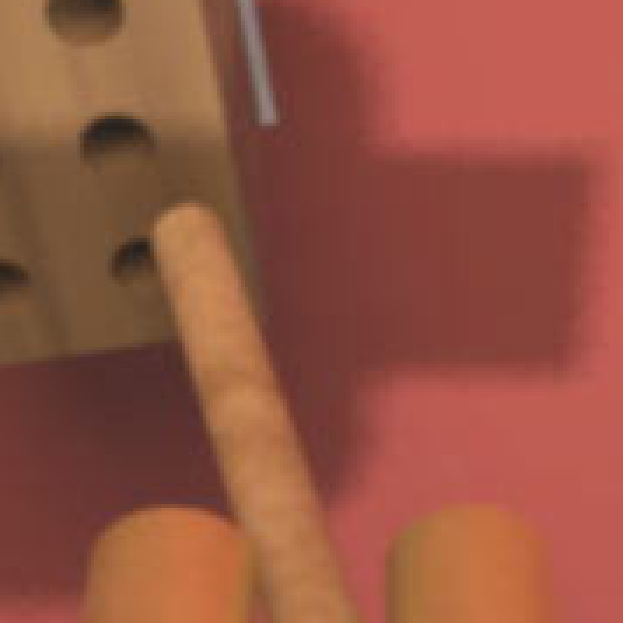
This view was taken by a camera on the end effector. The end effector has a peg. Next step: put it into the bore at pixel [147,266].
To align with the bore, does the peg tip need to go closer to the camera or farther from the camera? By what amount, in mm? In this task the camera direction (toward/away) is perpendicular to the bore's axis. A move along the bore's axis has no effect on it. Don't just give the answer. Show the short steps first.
Tip at (186, 230), bore at (147, 266)
Gap along the axis ≈ 0.6 mm
Pushed straight in, it lands at (186, 225)
Its miss has a component of 42.0 px closer to the camera
Scale that way ≈ 9.54 px/mm
Offset = 42.0 / 9.54 = 4.4 mm
So: 4.4 mm farther
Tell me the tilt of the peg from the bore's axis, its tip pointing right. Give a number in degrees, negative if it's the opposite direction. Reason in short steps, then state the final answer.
Tip at (186, 230)
30 mm back along its center line: (266, 476)
If it were straight, that would be at (179, 487)
The difference has a component of 87.3 px right
At about 14.23 px/mm, that's 87.3 / 14.23 = 6.1 mm
Its back end leans asin(6.1 / 30) = 12° that way, so its tip points left
So: -12
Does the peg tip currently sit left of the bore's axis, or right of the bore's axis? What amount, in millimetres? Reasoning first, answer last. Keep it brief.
Tip at (186, 230), bore at (147, 266)
Gap along the axis ≈ 0.6 mm
Pushed straight in, it lands at (186, 225)
Its miss has a component of 37.0 px right
Scale that way ≈ 12.08 px/mm
Offset = 37.0 / 12.08 = 3.1 mm
So: 3.1 mm right
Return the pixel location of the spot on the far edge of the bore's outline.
(146, 295)
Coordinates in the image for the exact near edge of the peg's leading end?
(186, 207)
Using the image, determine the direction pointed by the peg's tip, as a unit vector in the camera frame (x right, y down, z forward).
[-0.30, -0.52, 0.80]
